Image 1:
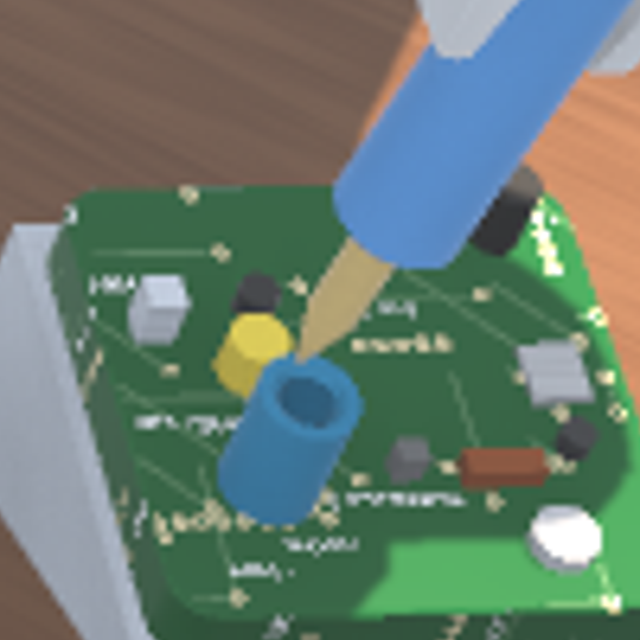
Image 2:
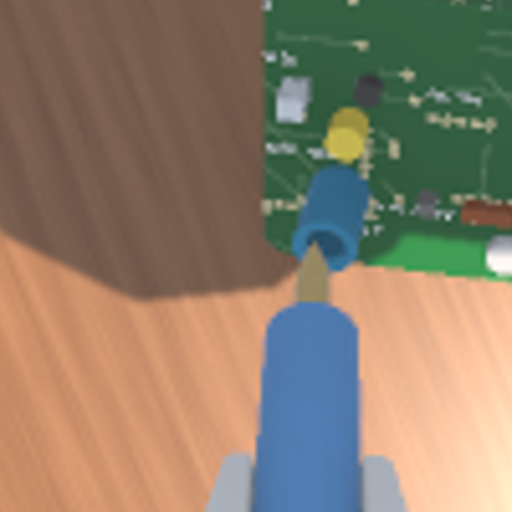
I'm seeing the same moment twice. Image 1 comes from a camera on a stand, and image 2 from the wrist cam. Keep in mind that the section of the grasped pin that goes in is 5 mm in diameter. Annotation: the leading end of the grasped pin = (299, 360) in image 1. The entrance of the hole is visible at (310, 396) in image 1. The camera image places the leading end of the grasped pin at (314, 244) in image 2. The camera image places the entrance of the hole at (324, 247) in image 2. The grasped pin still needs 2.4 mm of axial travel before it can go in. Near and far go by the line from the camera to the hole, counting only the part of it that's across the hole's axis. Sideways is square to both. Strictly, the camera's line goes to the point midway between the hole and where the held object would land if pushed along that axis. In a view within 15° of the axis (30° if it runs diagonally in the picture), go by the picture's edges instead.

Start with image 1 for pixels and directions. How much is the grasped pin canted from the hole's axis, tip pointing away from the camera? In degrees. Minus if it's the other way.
-8
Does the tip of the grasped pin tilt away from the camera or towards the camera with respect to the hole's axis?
towards
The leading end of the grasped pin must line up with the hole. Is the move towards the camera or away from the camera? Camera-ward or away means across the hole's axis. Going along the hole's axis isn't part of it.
towards
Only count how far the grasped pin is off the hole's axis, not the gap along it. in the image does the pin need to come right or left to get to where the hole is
right
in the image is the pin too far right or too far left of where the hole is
too far left
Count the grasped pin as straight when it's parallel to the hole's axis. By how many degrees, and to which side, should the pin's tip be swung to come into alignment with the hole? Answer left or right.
6 degrees, right
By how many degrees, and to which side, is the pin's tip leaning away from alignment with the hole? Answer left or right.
6 degrees, left
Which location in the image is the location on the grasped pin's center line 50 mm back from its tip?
(529, 21)
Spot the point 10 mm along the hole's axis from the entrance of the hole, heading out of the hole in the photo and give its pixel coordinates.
(340, 336)
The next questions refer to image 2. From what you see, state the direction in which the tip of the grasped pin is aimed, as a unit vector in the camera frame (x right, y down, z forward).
[0.02, -0.49, 0.87]
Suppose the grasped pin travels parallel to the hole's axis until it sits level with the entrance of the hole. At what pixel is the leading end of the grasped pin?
(317, 234)
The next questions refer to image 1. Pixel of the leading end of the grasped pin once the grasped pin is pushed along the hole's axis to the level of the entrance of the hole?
(292, 374)
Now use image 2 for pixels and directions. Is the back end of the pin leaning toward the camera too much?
Yes
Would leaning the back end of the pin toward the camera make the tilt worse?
Yes
